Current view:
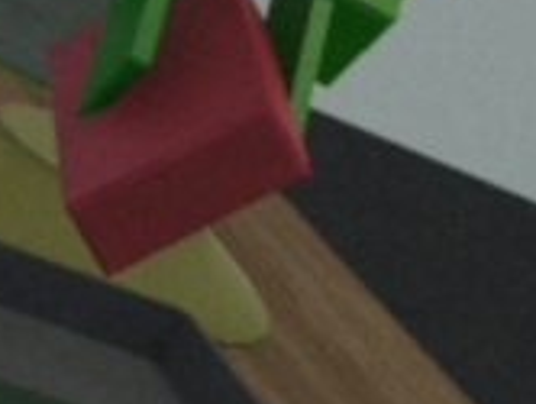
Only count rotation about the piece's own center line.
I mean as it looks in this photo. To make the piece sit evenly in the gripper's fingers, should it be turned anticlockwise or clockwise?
anticlockwise
